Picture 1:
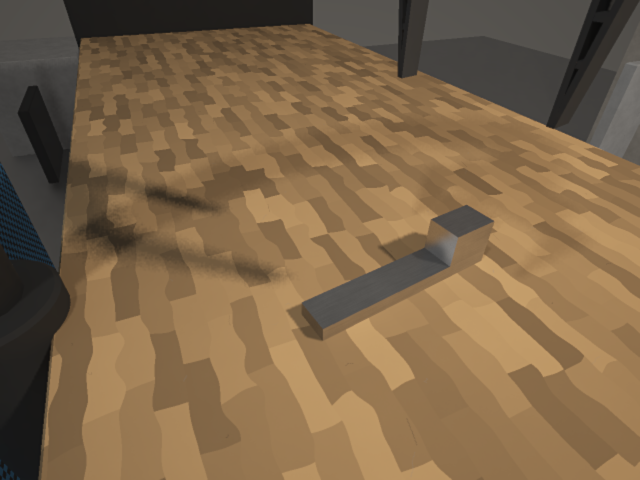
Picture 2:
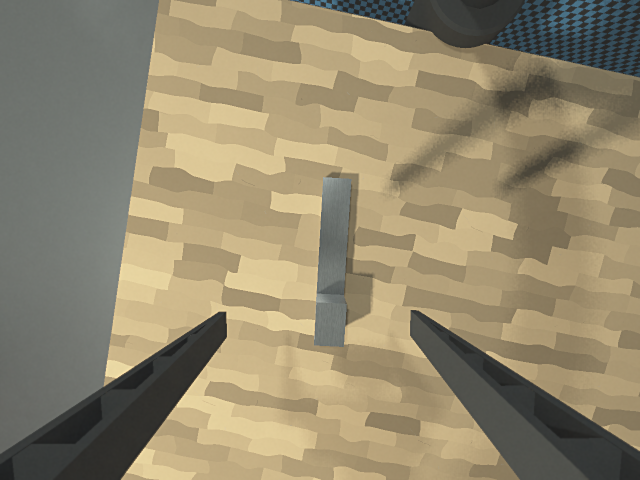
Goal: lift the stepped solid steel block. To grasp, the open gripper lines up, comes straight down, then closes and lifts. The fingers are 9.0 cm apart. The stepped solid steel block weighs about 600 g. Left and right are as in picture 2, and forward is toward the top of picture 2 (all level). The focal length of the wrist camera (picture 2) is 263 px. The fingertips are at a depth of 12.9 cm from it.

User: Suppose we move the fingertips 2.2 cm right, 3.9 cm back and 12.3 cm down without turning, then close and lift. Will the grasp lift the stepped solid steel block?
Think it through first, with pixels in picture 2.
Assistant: Open fingertips: (295, 312) and (387, 311)
Their height above the table: 1.8 cm
Way in: clear.
The fingers overlap it by 2.1 cm from their tips.
Width at the pads: 2.7 cm
Once gripped, the pads press on it head-on.
Weight: about 600 g
Center of mass: (331, 279), 3.2 cm horizontally from the middle of where it's gripped
The pads can hold that.
Answer: Yes
